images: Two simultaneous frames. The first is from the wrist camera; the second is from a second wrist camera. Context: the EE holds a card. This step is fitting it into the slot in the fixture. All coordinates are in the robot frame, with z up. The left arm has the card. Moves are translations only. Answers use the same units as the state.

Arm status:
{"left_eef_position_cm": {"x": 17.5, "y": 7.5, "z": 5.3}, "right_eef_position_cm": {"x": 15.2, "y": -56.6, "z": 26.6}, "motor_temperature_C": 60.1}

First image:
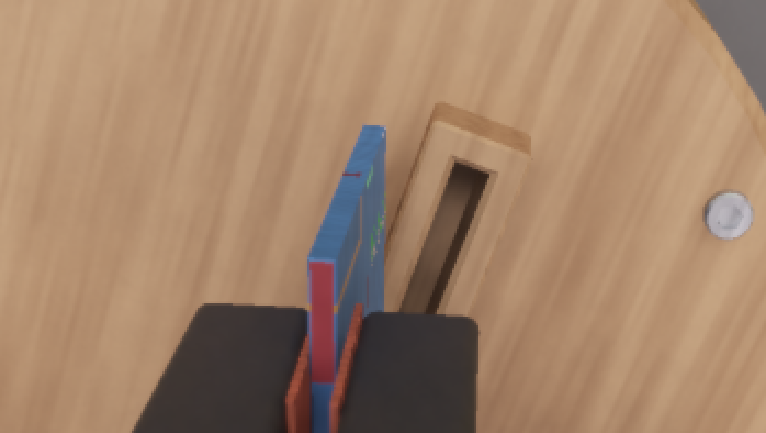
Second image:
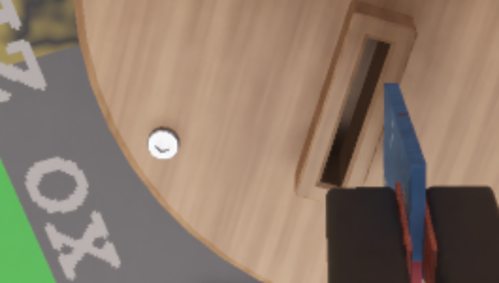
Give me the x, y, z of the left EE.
{"x": 17.5, "y": 7.5, "z": 5.3}
